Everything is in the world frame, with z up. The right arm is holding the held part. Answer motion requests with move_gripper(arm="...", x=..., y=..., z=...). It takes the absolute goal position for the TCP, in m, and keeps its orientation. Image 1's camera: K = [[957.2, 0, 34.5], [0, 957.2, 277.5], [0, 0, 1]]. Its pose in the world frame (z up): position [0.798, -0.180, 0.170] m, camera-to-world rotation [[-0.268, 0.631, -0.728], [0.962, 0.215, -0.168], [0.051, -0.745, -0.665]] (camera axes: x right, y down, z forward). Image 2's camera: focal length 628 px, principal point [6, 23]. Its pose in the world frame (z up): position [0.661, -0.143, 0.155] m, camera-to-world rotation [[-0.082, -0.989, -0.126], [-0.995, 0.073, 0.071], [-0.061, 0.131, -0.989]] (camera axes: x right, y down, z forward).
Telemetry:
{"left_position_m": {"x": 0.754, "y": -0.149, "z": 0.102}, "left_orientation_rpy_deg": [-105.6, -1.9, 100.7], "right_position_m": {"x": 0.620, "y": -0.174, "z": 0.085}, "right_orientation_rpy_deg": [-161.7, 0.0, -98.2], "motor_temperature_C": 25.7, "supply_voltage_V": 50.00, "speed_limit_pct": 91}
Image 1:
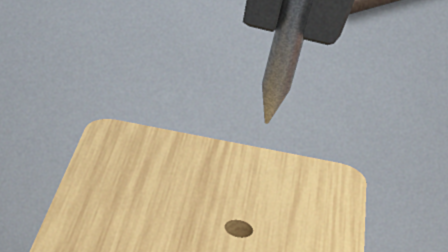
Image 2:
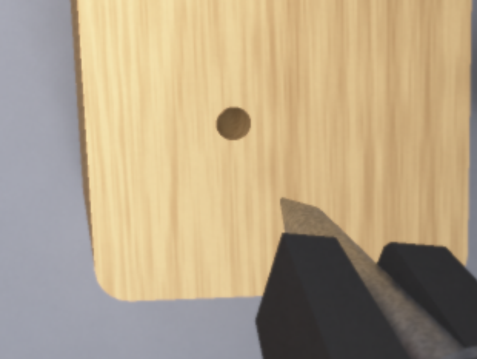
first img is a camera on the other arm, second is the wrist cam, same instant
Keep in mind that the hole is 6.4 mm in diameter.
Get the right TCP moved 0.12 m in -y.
move_gripper(arm="right", x=0.620, y=-0.294, z=0.085)
